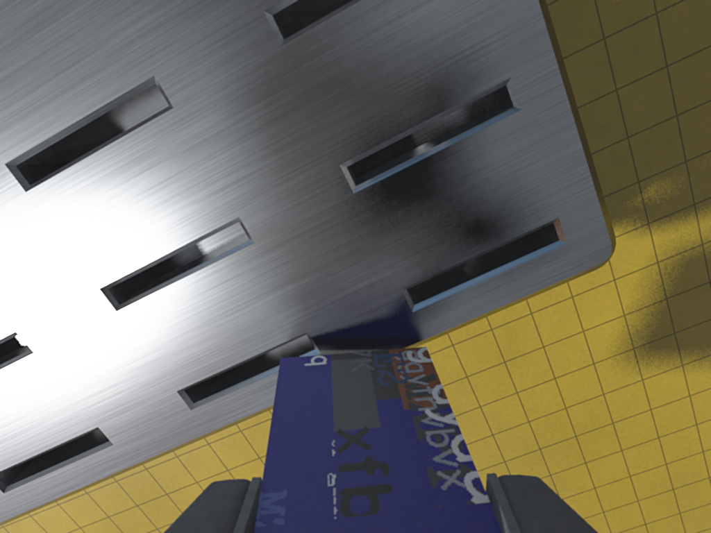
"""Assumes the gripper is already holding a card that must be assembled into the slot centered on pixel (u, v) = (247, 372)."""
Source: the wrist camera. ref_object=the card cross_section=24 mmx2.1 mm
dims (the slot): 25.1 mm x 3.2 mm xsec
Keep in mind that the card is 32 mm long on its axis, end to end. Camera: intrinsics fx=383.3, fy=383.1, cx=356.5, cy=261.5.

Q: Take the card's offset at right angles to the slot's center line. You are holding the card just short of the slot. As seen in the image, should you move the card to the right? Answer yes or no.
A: No

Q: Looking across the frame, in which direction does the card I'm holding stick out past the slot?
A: To the right.

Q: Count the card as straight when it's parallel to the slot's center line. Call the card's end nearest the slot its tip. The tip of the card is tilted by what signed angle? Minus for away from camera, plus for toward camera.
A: +5°

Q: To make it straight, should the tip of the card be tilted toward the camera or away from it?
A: The tip should be tilted 5° away from the camera.

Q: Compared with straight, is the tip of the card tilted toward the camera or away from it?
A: The tip is tilted 5° toward the camera.

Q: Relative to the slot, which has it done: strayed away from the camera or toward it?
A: toward

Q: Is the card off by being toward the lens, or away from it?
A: Toward the lens, 9.0 mm.

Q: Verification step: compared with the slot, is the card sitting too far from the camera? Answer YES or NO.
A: NO

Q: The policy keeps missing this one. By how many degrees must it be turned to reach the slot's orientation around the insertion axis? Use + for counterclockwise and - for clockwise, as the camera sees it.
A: 24°

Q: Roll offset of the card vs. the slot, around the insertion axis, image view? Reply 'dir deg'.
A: cw 24

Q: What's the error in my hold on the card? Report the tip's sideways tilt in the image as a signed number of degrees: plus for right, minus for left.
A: -6°

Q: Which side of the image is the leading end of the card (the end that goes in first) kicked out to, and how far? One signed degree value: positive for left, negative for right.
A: 6°
